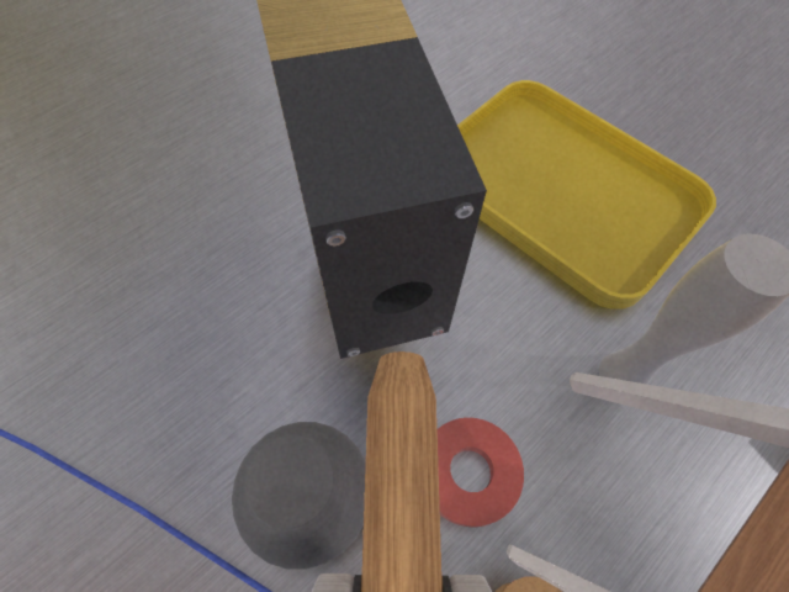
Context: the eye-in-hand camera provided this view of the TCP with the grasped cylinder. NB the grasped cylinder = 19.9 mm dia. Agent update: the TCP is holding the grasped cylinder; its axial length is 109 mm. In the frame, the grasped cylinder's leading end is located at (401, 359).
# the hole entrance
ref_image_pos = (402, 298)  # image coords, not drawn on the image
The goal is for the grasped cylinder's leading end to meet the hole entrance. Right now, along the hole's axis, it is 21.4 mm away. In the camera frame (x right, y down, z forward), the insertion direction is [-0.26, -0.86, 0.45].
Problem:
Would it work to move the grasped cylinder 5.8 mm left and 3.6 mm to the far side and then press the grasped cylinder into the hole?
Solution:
Not yet. That move goes the wrong way. Tilt the grasped cylinder's tail end 15.4° right and 2.7° to the far side, pivoting on its leading end. Move the grasped cylinder 5.8 mm right and 3.6 mm to the far side. Then guide it straight in.
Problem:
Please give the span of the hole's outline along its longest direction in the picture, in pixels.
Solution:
63 px
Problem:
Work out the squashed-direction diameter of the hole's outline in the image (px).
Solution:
27 px
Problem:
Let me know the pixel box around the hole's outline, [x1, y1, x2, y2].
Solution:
[372, 281, 432, 314]
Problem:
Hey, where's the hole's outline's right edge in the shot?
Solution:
(432, 289)
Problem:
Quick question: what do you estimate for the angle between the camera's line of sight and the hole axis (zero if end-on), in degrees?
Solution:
64.0°
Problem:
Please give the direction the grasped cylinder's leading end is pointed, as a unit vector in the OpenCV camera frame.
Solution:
[0.01, -0.88, 0.47]
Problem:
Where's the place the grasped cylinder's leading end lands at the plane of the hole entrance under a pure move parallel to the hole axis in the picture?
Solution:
(384, 299)
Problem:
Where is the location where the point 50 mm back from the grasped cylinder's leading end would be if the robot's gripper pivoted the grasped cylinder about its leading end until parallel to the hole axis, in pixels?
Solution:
(453, 536)
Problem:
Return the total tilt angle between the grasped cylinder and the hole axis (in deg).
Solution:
15.7°
